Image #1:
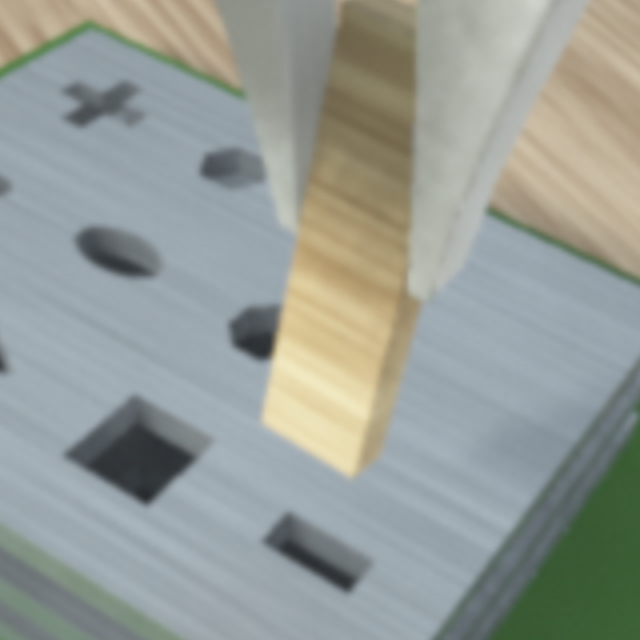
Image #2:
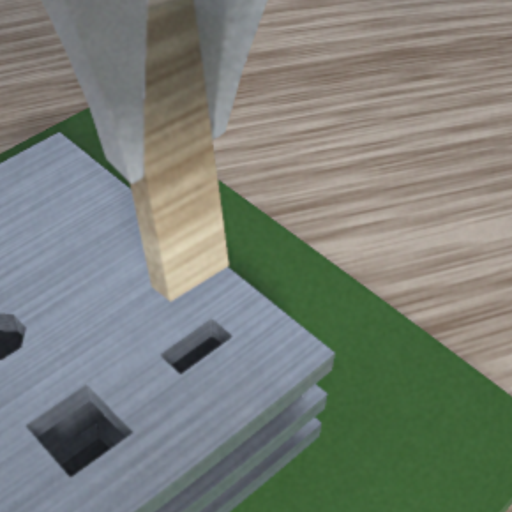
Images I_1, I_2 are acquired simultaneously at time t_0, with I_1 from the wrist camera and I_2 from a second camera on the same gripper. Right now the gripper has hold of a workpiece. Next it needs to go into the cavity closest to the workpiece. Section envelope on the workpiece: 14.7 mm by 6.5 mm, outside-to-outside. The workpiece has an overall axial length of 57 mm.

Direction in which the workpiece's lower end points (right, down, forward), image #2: [0.11, 0.78, 0.61]
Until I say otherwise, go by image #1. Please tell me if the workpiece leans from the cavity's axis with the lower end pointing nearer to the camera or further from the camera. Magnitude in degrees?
8° nearer
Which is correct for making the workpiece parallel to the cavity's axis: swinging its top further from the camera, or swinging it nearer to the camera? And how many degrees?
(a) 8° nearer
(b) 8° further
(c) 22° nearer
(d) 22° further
a
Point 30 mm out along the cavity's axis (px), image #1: (330, 408)
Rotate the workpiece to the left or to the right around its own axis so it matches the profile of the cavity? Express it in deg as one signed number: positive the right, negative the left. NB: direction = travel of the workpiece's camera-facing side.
2
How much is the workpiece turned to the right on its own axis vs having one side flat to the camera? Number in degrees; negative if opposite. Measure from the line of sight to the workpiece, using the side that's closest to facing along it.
-28
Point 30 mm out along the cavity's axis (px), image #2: (192, 251)
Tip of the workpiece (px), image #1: (320, 441)
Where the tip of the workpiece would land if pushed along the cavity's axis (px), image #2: (193, 348)
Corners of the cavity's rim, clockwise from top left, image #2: (159, 355), (211, 318), (233, 336), (180, 374)
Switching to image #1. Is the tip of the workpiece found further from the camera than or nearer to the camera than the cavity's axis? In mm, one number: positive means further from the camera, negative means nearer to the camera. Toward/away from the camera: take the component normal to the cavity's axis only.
0.4
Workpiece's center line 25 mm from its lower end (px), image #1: (357, 282)
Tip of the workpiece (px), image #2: (190, 277)
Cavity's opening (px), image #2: (196, 345)
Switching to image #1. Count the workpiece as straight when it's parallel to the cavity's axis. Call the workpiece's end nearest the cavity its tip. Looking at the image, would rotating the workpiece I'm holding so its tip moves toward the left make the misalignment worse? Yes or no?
Yes
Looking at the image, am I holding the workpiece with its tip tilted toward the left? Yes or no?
Yes
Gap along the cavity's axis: 23.1 mm
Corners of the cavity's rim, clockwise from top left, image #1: (288, 510), (375, 561), (348, 595), (258, 541)
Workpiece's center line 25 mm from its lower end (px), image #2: (172, 171)
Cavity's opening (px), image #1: (317, 551)
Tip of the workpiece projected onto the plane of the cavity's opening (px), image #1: (311, 549)
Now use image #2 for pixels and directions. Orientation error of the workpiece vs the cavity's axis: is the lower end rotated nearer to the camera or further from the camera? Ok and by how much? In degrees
9° nearer
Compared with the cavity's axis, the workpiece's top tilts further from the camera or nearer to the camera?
Further
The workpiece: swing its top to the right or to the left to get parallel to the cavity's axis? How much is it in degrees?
6° right
